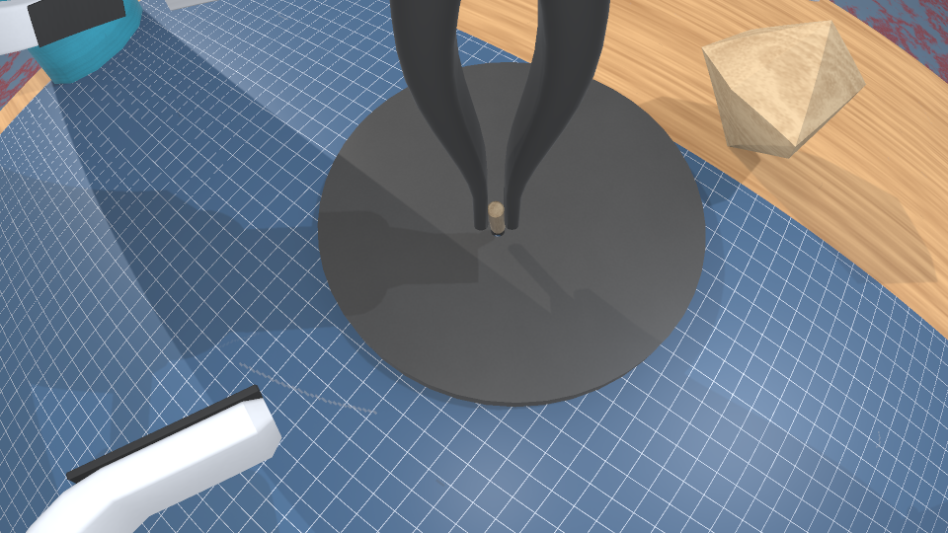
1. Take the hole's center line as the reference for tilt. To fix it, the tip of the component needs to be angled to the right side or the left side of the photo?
It needs to be angled to the left side.

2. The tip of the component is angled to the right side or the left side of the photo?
It is angled to the right side.

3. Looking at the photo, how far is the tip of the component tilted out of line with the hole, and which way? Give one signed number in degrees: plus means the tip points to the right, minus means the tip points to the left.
2°

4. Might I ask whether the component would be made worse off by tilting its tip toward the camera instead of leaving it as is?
No

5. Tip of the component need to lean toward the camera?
Yes

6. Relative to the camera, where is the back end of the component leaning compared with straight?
Toward the camera

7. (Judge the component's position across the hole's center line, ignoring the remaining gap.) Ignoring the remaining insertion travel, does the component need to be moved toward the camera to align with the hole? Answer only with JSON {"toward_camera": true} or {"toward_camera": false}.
{"toward_camera": false}

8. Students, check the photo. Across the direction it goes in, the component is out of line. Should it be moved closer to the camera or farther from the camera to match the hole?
Farther

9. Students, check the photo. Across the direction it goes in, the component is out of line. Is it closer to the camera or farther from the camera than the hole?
Closer
